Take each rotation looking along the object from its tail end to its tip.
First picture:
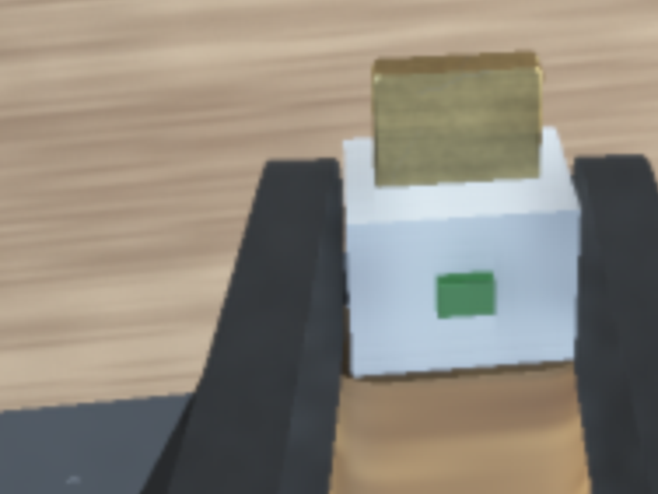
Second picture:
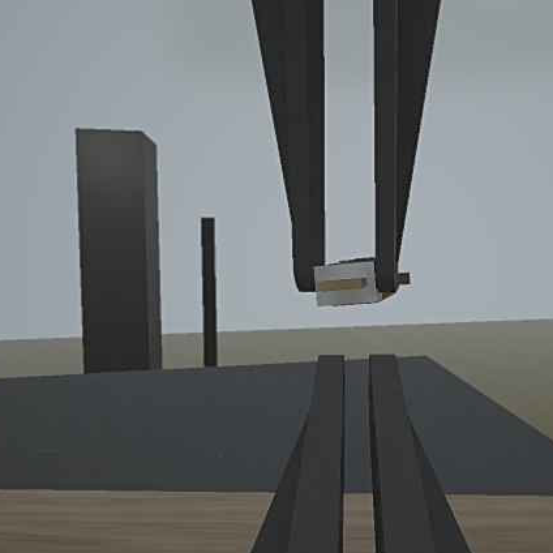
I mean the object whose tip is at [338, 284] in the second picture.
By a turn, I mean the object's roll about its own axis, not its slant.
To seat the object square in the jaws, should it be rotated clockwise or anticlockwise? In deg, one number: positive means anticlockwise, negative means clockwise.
5
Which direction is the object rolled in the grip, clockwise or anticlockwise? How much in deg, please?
5° clockwise
